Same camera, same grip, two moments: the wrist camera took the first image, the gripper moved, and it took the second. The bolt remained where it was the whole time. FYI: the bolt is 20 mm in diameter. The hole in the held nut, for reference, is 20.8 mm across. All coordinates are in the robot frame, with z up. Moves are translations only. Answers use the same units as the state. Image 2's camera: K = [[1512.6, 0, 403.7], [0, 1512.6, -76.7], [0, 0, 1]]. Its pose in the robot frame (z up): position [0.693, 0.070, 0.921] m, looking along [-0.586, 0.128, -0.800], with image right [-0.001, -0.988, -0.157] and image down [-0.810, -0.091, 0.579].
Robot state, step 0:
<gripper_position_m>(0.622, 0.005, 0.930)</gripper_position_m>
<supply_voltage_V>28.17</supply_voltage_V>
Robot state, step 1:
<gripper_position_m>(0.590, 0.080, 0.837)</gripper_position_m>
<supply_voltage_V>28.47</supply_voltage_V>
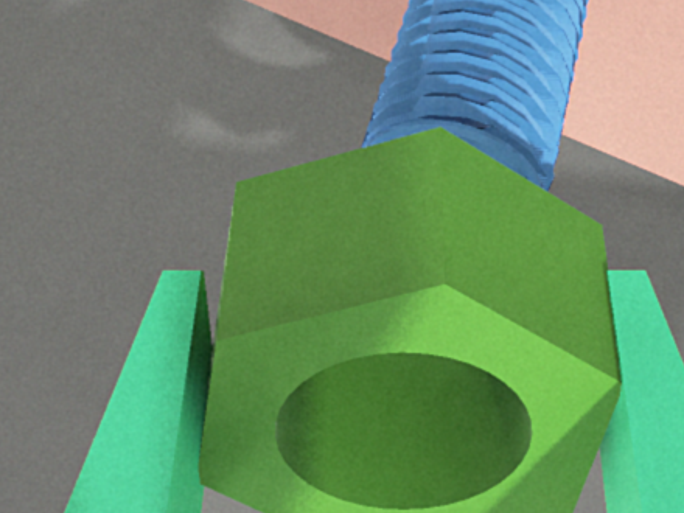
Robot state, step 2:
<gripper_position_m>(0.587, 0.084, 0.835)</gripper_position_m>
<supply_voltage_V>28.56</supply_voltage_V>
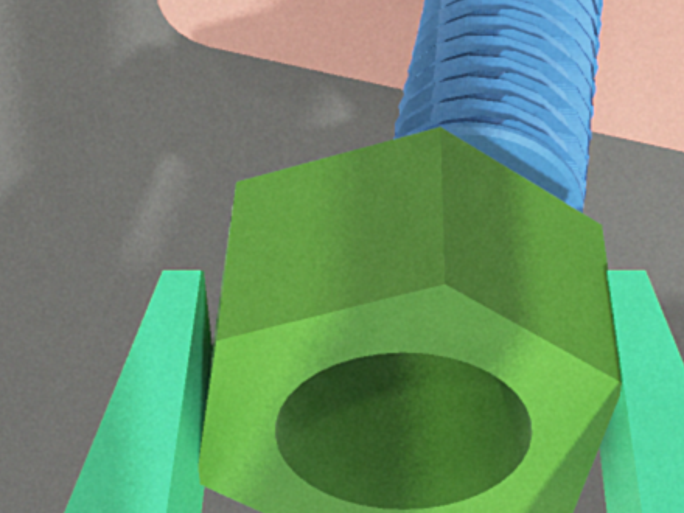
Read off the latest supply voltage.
28.56 V
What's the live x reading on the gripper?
0.587 m
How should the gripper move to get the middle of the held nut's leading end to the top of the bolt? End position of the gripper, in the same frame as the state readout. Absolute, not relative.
(0.586, 0.078, 0.824)
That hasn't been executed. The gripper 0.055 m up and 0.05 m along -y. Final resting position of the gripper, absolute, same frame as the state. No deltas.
(0.587, 0.034, 0.890)
